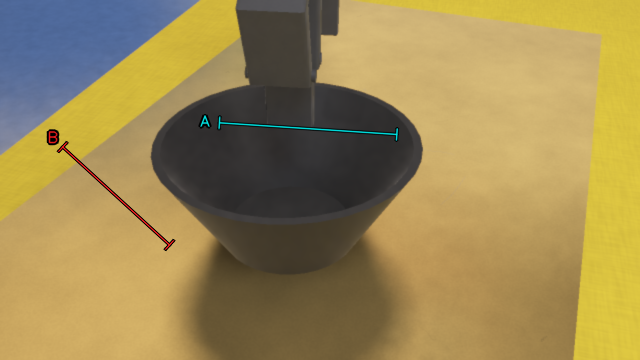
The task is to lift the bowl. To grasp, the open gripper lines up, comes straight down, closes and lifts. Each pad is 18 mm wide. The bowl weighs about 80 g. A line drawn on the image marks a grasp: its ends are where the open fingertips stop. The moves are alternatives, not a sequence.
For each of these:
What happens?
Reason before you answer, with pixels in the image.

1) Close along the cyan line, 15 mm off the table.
Open fingertips: (219, 122) and (396, 134)
Way in: clear.
The fingers overlap it by 30 mm from their tips.
They only catch its edge, so the first finger pushes it aside.
Answer: A finger catches its edge, and pushes it aside.

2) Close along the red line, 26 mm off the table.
Open fingertips: (62, 147) and (169, 244)
Way in: a finger hits the bowl at (175, 196).
Answer: A finger hits the bowl on the way in.
